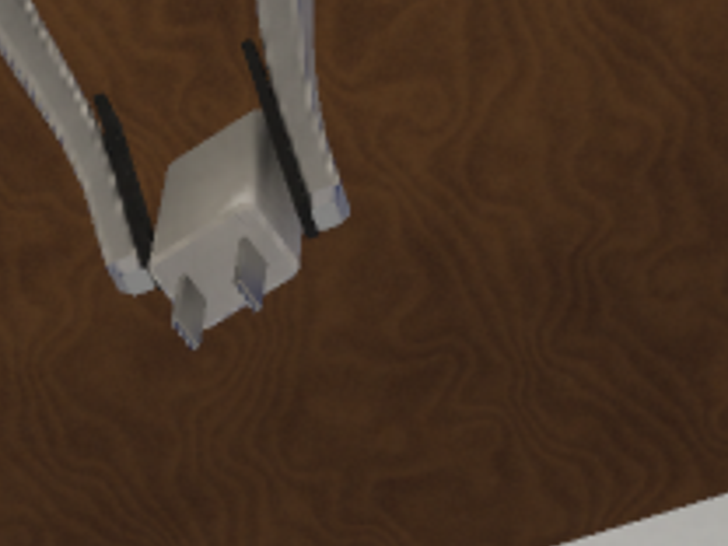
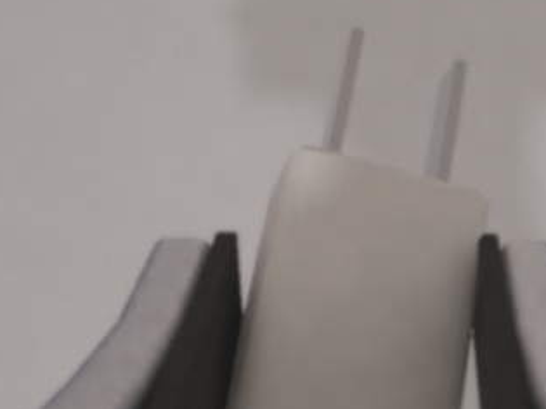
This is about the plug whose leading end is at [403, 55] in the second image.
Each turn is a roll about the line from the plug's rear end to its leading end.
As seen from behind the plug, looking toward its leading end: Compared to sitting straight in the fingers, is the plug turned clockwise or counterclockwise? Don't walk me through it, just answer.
clockwise
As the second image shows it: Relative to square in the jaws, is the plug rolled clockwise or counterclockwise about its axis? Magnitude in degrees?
17° clockwise
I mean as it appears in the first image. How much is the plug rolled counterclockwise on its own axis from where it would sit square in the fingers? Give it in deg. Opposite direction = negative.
+17
